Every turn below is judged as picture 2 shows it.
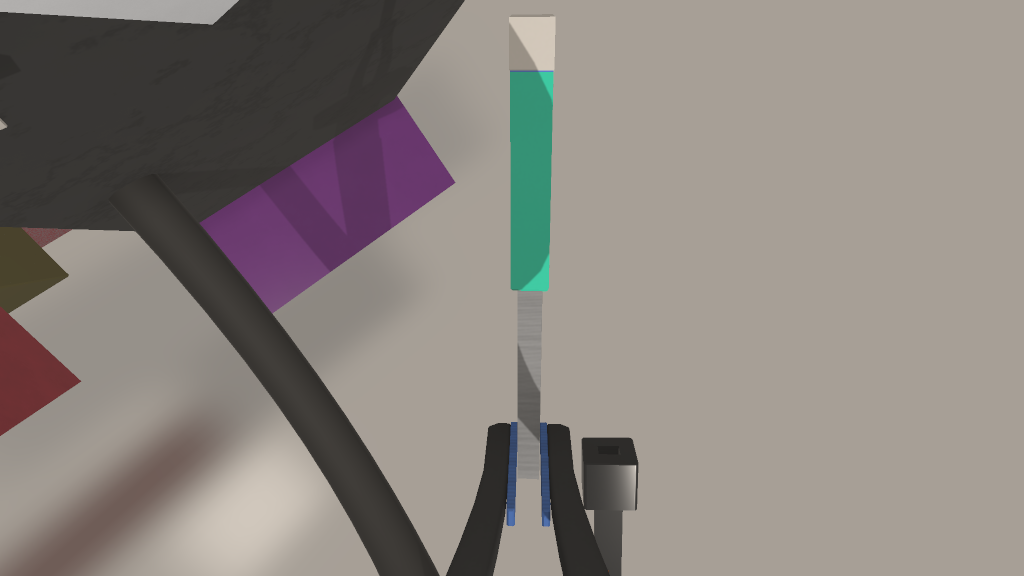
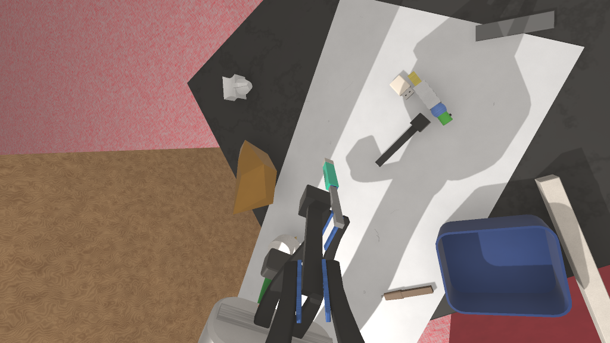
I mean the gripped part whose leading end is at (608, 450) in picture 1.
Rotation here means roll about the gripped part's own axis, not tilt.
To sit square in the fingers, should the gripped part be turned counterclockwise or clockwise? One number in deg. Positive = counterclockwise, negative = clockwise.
24
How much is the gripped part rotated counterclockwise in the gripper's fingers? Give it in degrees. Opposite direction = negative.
-24
